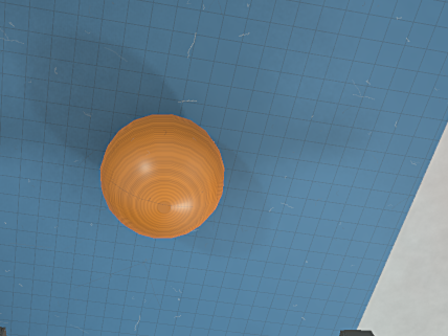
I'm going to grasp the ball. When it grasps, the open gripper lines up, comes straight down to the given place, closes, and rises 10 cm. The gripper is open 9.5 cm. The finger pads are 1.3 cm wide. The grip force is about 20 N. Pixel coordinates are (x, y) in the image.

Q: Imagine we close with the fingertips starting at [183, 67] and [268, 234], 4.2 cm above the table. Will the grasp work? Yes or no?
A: No
